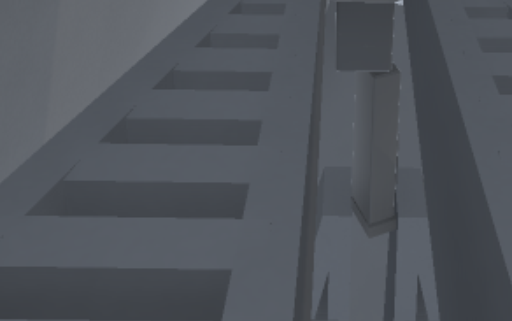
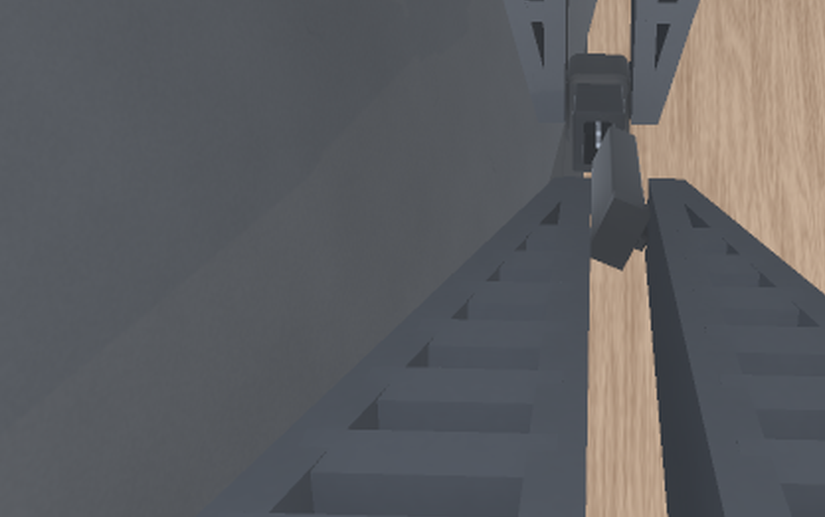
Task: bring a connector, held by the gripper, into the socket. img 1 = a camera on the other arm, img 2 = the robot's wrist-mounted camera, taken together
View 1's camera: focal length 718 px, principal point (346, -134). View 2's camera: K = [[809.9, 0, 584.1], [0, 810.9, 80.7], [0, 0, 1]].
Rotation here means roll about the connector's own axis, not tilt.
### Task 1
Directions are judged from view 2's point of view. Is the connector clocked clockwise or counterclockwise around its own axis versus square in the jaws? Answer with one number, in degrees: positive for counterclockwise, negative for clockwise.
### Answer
-23
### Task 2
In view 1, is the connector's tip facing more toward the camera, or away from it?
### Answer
Toward
